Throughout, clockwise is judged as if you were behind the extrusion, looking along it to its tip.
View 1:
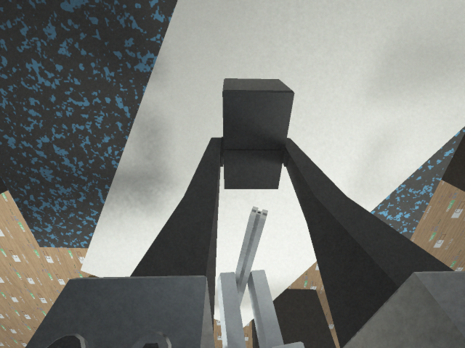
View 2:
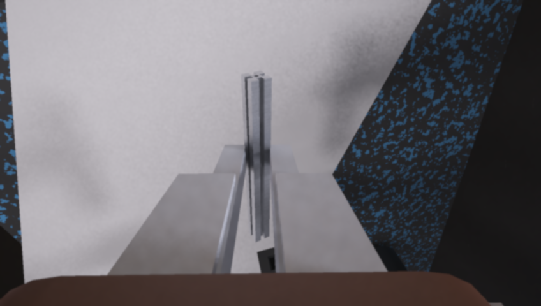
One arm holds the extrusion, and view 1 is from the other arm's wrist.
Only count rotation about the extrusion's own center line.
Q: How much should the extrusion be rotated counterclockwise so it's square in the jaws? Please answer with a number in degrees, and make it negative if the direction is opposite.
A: -29
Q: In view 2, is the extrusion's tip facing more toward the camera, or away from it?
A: away
